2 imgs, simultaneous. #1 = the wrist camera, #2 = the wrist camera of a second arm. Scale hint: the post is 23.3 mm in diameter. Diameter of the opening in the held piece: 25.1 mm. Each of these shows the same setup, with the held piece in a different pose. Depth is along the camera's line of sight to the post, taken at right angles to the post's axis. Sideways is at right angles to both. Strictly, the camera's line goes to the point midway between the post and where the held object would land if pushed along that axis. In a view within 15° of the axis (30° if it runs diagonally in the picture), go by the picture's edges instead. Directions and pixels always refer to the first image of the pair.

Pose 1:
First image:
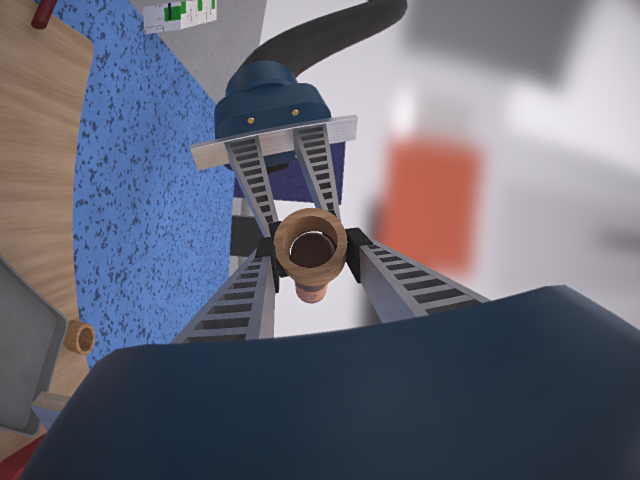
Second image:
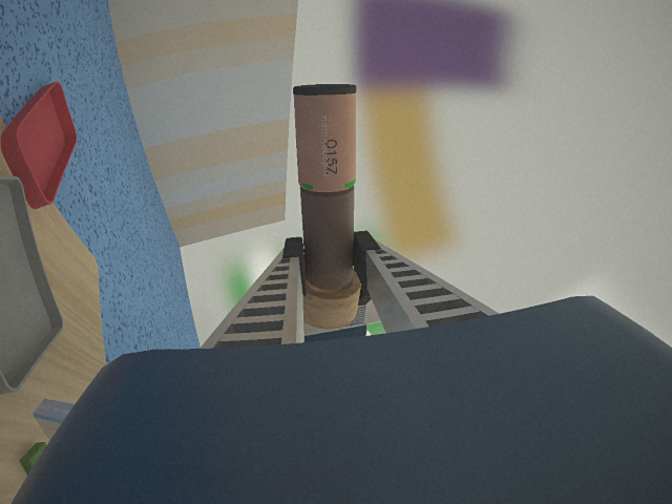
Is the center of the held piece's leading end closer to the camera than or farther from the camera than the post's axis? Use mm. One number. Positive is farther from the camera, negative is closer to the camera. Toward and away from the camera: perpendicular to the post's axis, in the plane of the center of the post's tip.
-2.0
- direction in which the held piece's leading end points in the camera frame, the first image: [0.09, 0.37, 0.93]
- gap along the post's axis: 1.9 mm

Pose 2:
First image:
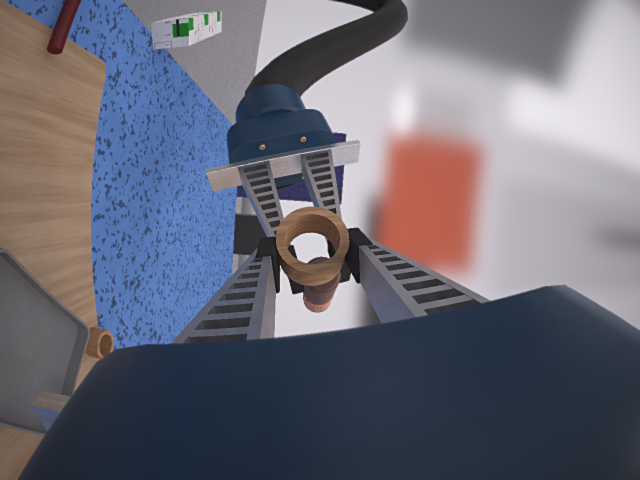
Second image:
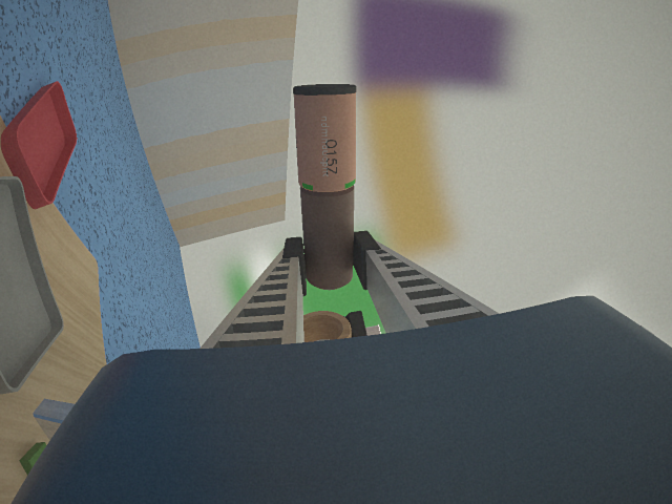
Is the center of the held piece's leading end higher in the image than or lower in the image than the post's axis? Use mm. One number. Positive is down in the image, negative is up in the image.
-2.4
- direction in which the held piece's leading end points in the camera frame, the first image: [-0.04, 0.45, 0.89]
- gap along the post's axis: 31.5 mm

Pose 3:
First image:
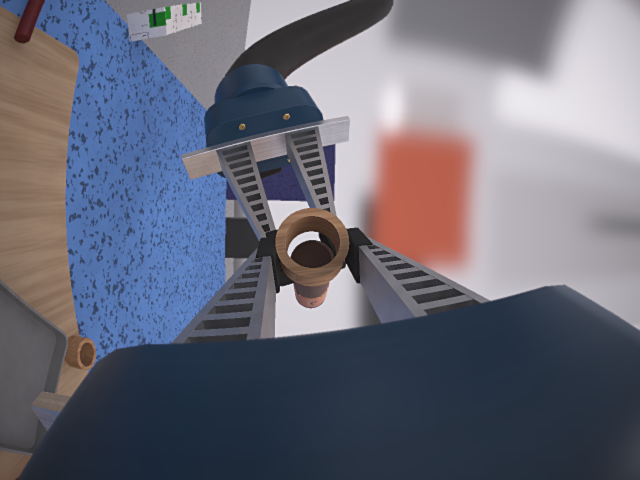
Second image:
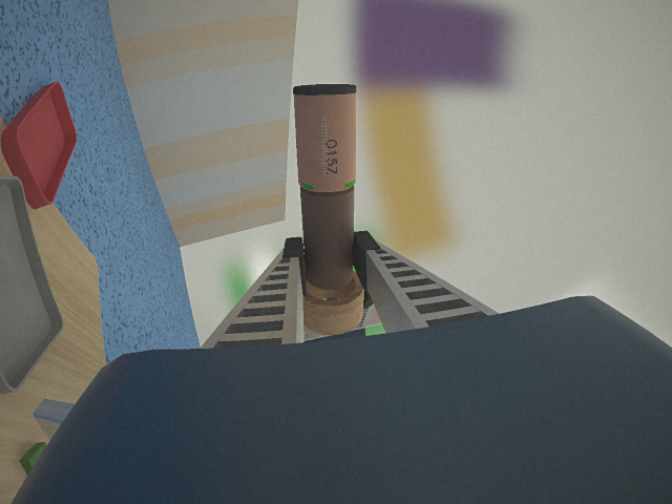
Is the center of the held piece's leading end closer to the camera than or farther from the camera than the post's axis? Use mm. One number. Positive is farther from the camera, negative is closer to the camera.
2.4
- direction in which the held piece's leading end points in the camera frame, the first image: [-0.02, 0.37, 0.93]
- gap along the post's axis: 1.8 mm

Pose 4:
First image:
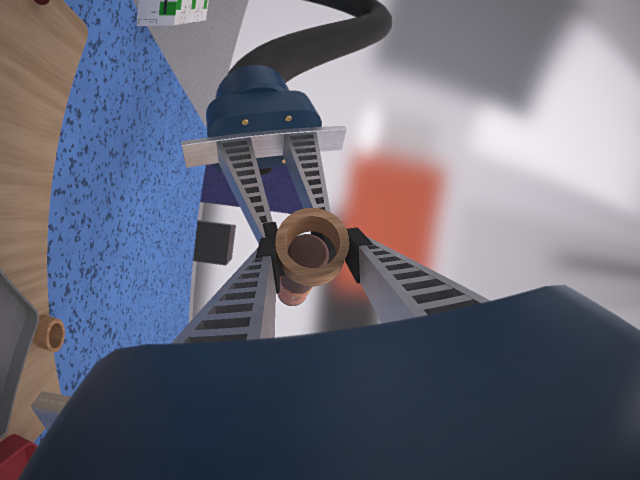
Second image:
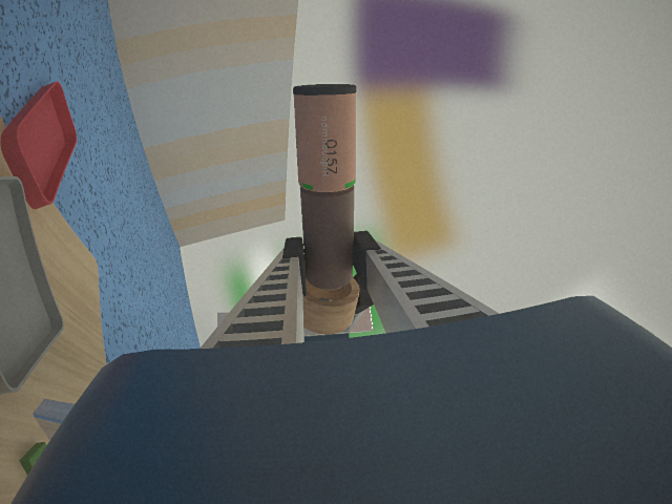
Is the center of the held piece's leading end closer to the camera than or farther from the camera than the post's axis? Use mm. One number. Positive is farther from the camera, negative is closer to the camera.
-3.3
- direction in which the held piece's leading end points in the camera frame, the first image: [-0.02, 0.37, 0.93]
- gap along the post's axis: 7.5 mm

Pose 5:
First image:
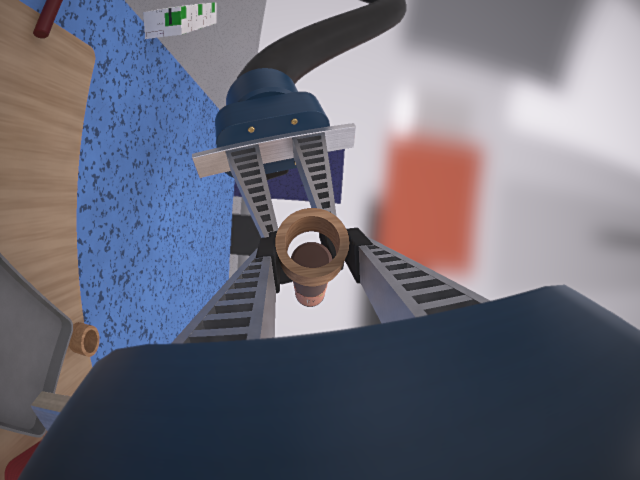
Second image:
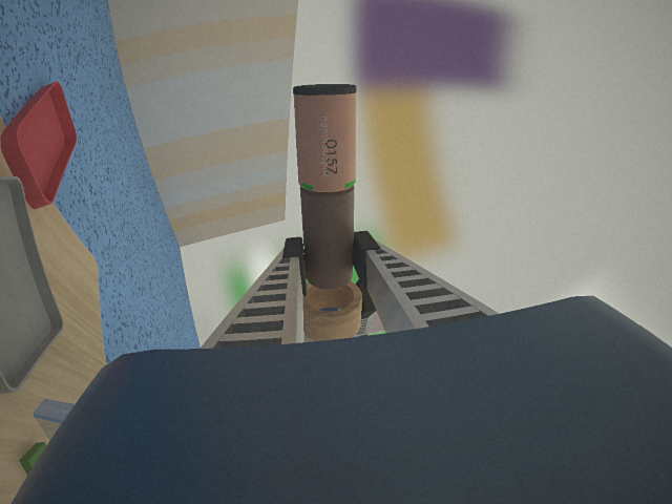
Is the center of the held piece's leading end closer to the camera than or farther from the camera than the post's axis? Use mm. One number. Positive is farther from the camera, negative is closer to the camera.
0.0
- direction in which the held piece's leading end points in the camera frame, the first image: [-0.02, 0.37, 0.93]
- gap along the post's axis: 11.1 mm

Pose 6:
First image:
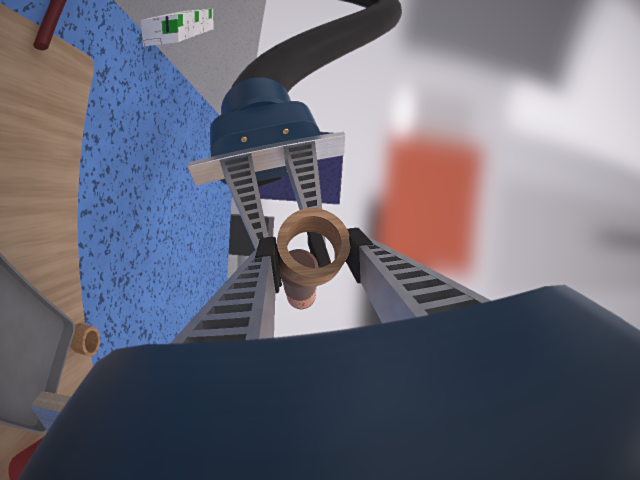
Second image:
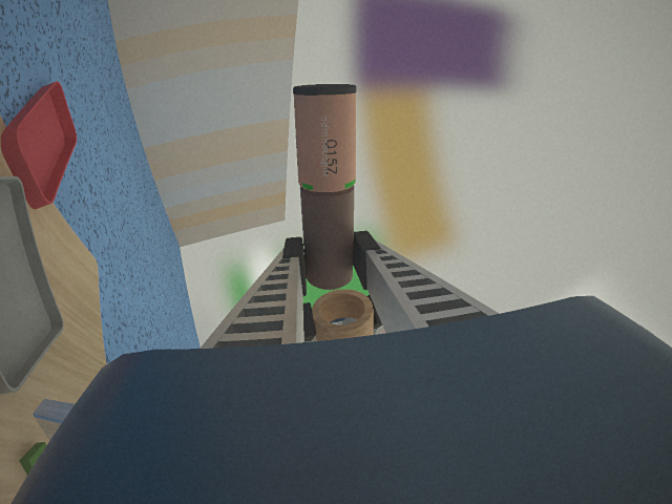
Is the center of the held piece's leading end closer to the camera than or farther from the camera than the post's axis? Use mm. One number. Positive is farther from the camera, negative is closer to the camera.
0.2
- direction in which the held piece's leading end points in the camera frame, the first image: [-0.10, 0.37, 0.92]
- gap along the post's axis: 22.3 mm
